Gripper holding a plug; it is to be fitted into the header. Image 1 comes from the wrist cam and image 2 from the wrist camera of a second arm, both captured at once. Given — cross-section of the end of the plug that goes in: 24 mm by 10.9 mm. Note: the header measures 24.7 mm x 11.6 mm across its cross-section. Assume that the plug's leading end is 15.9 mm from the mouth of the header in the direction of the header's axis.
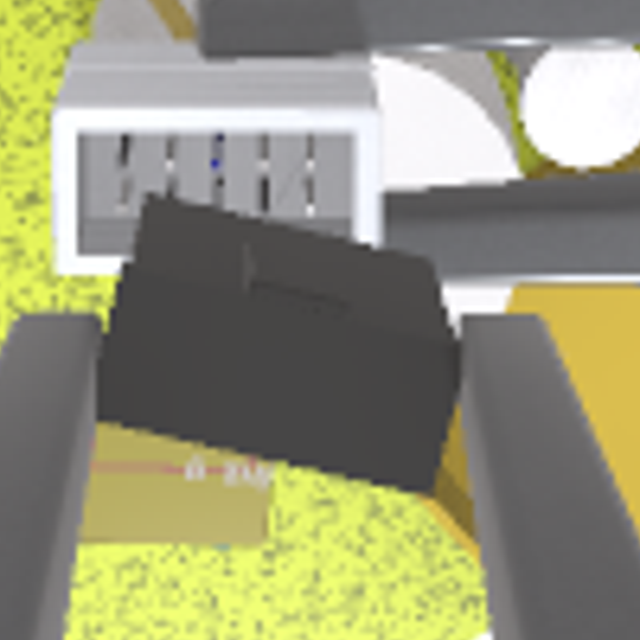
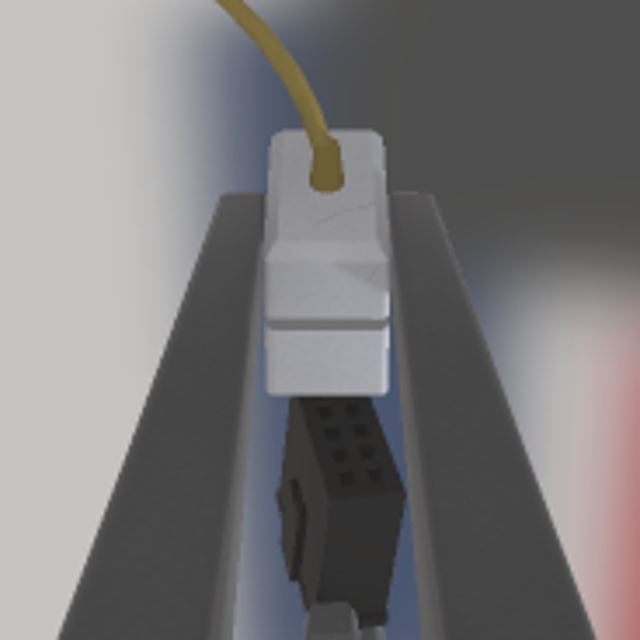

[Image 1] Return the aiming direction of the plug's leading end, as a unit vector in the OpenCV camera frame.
[-0.03, -0.14, 0.99]
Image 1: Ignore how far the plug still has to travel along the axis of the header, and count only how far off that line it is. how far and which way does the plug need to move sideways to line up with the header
5.1 mm left
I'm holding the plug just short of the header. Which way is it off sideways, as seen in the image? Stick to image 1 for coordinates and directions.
Right.
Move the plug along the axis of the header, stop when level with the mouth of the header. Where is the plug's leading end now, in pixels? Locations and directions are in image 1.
[272, 223]
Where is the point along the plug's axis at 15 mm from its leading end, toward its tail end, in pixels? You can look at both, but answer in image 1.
[275, 338]
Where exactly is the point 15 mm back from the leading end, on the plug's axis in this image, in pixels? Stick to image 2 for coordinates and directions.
[336, 506]
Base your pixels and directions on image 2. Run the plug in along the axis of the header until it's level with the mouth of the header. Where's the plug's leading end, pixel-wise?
[347, 347]
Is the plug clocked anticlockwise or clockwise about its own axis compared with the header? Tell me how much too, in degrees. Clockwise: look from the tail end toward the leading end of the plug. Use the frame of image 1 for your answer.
14 degrees clockwise
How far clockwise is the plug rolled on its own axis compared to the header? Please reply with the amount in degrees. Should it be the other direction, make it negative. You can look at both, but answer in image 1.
14
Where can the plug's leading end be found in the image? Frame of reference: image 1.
[273, 287]
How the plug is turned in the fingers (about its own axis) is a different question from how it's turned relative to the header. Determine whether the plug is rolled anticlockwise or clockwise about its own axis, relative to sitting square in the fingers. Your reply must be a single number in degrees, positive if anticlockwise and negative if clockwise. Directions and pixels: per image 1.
-14
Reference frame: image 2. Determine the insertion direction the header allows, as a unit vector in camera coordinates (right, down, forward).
[0.00, -0.88, -0.47]
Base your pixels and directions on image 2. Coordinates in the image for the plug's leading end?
[346, 432]
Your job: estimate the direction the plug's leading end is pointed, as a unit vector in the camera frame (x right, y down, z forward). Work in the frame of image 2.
[0.10, -0.88, -0.46]
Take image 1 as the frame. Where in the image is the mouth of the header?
[216, 192]
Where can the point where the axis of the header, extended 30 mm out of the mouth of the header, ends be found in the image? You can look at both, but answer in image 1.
[207, 317]
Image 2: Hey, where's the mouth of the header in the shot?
[326, 322]
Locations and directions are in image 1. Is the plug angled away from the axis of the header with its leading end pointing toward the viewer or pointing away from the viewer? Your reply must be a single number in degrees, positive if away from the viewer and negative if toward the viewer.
6
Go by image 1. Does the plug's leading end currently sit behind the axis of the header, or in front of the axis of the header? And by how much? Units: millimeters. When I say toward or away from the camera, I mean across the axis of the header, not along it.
2.7 mm behind
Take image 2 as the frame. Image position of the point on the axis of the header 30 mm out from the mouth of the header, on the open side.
[326, 474]
